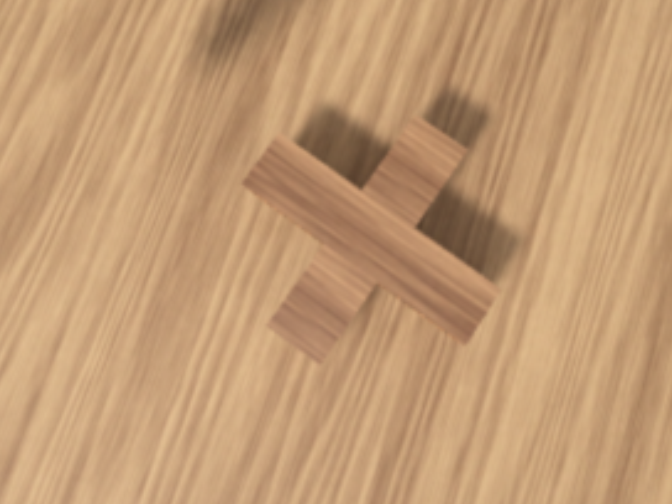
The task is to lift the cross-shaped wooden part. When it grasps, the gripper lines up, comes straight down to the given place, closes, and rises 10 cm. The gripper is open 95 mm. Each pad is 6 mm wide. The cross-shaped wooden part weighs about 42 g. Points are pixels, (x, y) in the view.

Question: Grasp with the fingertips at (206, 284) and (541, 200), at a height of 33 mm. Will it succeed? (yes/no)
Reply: no
